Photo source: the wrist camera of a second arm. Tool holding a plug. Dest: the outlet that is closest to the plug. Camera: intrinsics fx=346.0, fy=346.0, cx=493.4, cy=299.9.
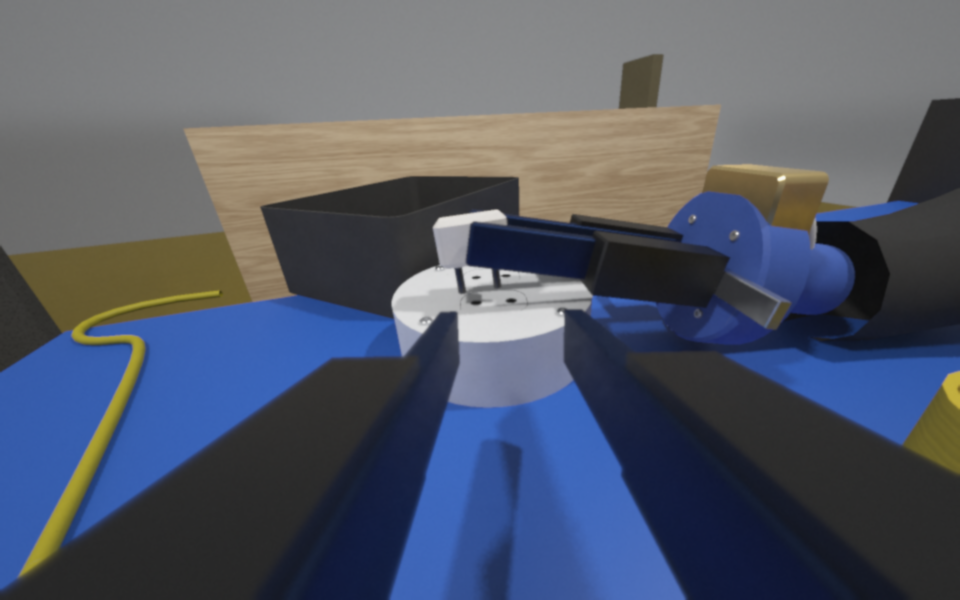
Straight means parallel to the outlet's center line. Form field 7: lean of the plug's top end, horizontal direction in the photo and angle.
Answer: Left, 4°
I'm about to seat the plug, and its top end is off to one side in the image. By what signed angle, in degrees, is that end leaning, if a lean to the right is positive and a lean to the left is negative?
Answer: -4°
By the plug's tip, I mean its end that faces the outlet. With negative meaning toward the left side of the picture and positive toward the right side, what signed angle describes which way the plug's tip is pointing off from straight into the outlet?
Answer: +4°
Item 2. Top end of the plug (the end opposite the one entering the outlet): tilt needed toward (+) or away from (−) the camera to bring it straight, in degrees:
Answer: 6°
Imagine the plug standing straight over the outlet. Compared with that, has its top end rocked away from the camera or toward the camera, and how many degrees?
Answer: Away from the camera, 6 degrees.
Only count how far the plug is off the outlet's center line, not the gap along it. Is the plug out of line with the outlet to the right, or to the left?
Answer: left
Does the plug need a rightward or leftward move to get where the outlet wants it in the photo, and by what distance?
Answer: Rightward, 6.8 mm
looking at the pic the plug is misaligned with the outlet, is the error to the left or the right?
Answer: to the left
